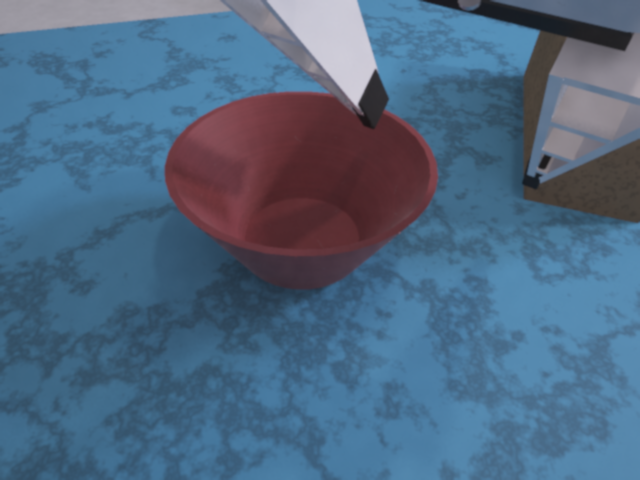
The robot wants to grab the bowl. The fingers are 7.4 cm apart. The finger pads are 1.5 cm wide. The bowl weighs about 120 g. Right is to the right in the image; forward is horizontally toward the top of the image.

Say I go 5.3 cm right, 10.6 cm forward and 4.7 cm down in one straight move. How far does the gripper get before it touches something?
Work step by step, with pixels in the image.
Path of the gripper's tip: (451, 138) to (481, 113)
Height above the table: 6.5 cm to 1.8 cm
After 1.8 cm, a finger hits the bowl at (388, 116).
Answer: About 1.8 cm
